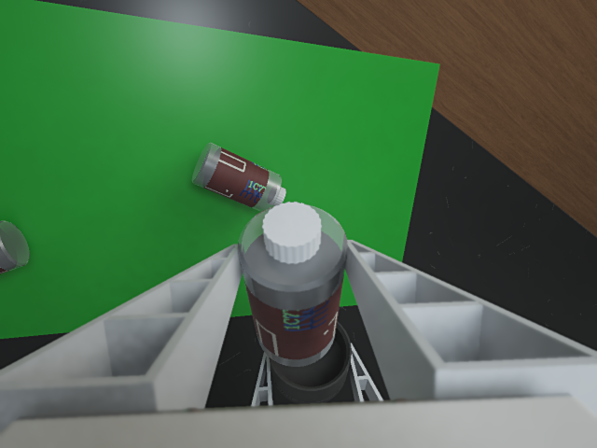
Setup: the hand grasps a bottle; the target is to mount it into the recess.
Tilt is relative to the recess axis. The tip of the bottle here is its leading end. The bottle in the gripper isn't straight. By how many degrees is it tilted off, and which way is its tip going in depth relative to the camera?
3°, tip away from the camera
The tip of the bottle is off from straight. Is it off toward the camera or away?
away
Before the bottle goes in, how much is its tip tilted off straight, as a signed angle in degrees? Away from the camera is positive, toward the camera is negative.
+3°
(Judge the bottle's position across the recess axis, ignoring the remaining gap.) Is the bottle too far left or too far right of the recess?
left
